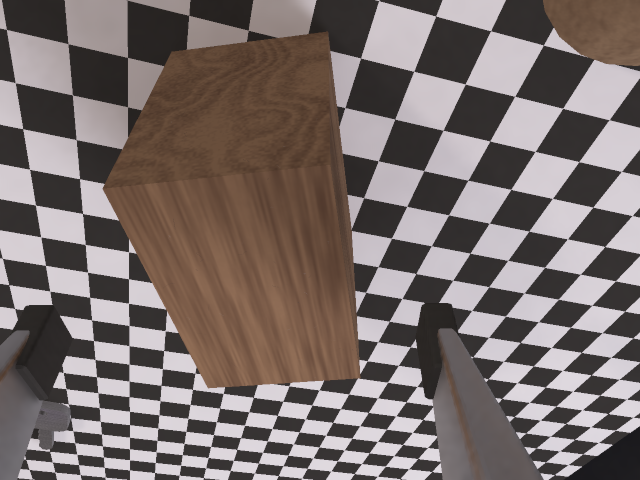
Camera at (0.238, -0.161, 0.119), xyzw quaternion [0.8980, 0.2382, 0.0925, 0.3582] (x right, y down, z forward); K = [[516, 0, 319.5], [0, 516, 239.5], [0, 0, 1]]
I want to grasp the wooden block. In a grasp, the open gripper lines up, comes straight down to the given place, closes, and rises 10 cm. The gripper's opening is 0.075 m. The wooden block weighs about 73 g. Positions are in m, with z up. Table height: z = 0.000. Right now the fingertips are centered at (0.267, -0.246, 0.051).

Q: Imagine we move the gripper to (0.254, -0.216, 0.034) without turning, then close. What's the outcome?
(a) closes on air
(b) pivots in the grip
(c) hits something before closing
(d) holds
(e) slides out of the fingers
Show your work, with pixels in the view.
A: Open fingertips: (58, 146) and (447, 142)
Their height above the table: 0.034 m
Way in: clear.
The fingers overlap it by 0.018 m from their tips.
Width at the pads: 0.037 m
Once gripped, the pads press on it head-on.
Weight: about 73 g
Center of mass: (266, 215), 0.026 m horizontally from the middle of where it's gripped
The pads can hold that.
Answer: d
